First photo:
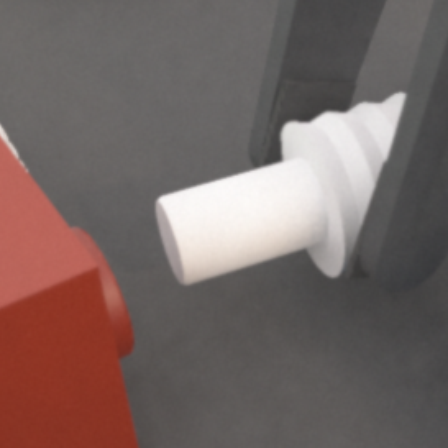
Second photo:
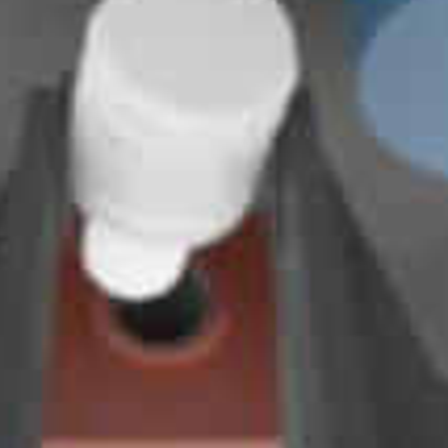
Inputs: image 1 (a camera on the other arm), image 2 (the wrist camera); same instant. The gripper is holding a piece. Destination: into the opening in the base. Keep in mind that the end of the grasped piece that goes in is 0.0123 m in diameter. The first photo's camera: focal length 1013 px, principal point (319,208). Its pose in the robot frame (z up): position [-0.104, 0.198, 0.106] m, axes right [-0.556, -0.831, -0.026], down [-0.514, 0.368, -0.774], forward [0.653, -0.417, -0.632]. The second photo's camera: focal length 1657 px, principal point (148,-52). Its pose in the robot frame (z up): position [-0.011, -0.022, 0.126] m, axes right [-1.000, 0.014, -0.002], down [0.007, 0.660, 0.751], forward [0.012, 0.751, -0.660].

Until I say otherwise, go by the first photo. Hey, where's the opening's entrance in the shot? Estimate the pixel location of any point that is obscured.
(104,290)

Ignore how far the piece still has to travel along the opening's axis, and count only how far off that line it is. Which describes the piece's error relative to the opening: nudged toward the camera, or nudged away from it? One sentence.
It's nudged away from the camera.

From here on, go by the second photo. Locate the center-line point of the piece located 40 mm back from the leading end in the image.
(187,66)

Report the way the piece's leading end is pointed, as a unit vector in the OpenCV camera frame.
[-0.16, 0.65, 0.74]

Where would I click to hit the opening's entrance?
(161,299)

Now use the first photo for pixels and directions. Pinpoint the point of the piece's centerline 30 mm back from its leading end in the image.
(370,182)

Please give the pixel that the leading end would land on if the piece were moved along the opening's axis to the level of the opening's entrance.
(92,275)

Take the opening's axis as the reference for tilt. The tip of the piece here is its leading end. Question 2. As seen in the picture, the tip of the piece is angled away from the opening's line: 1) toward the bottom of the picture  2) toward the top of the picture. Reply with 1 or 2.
2

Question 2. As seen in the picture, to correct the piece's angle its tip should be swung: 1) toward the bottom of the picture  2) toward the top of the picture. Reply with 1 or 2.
1

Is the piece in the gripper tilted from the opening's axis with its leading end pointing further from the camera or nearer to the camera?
further

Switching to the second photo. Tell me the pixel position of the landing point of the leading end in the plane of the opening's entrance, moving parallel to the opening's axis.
(134,298)

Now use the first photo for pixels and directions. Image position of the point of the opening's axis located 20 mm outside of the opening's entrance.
(240,230)

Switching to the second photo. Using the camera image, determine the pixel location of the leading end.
(132,254)

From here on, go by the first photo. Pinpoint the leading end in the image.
(169,242)

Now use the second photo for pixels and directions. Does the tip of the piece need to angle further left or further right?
Further right

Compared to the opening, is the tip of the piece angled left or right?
Left.
